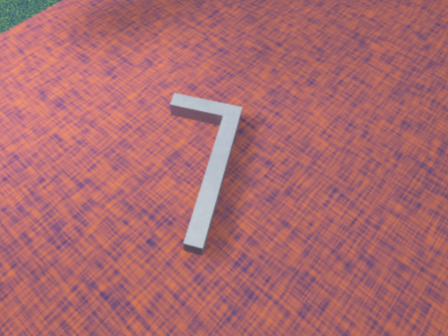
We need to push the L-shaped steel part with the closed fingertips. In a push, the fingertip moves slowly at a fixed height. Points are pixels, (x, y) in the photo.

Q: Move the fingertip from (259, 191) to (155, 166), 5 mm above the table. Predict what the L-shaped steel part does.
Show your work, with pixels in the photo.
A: In the photo, it goes mostly left.
The center of mass is at (210, 154).
The push's line passes below the center of mass.
Pushing left, below the center of mass, turns it clockwise.
Answer: It slides, and turns clockwise by about 45° (seen from above).
